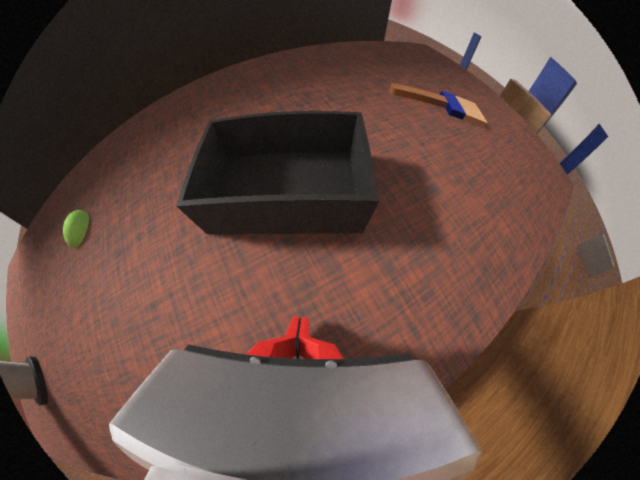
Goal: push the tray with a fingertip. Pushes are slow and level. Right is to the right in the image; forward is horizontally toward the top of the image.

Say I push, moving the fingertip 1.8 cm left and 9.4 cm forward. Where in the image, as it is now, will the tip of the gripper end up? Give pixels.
[280, 200]

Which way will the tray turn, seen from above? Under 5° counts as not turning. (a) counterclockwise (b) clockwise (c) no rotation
c

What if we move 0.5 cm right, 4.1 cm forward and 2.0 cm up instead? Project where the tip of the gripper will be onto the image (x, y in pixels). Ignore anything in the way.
[306, 258]

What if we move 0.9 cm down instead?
[301, 325]
